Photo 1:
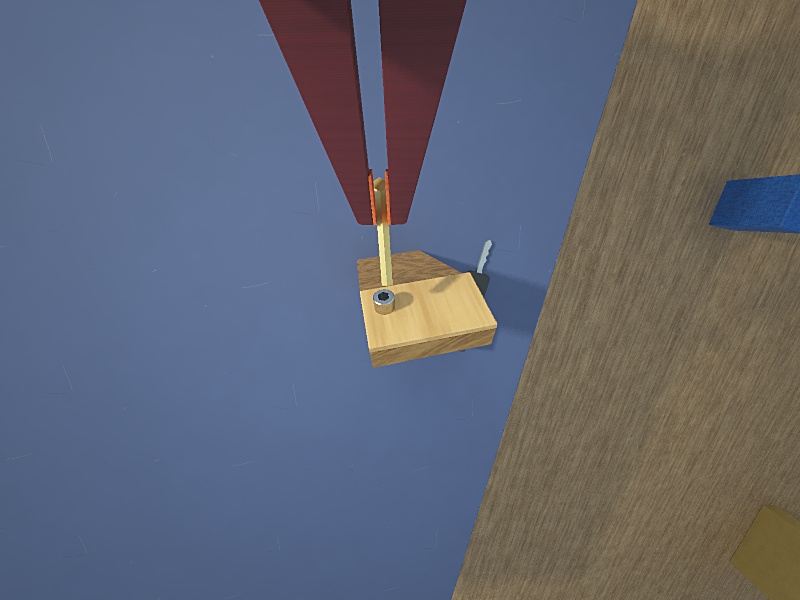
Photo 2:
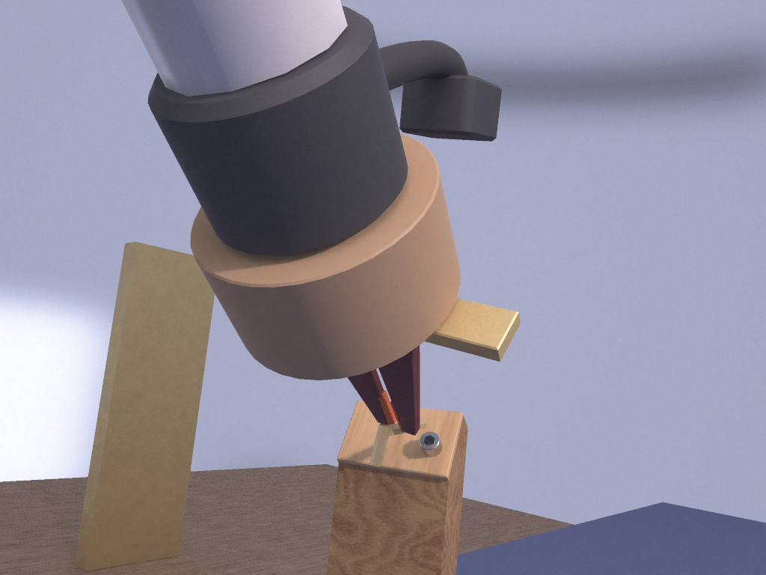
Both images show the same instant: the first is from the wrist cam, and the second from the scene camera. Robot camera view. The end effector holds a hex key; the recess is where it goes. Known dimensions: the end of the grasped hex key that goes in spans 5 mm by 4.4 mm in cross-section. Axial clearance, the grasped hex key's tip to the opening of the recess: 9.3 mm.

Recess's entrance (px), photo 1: (383, 296)
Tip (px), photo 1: (387, 285)
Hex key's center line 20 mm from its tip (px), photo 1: (384, 235)
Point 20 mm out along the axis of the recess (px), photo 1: (379, 261)
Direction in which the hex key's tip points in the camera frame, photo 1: [0.06, 0.97, 0.23]
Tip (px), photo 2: (422, 424)
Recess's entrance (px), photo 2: (429, 440)
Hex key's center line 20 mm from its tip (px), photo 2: (403, 427)
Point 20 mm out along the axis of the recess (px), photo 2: (419, 418)
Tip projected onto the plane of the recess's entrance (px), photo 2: (426, 434)
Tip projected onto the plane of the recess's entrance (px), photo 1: (389, 300)
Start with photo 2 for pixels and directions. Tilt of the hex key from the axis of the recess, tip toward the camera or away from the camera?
Away
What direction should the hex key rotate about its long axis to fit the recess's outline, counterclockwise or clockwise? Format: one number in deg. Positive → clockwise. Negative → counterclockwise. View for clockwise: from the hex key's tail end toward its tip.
-12
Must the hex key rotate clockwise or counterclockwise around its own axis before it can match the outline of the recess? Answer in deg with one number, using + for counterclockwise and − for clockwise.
+12
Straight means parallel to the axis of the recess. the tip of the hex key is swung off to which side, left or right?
right
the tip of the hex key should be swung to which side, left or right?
left
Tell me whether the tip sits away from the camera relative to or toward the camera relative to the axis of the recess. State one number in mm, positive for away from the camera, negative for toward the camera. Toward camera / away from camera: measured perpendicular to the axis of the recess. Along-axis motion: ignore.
+3
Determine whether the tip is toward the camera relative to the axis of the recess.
No
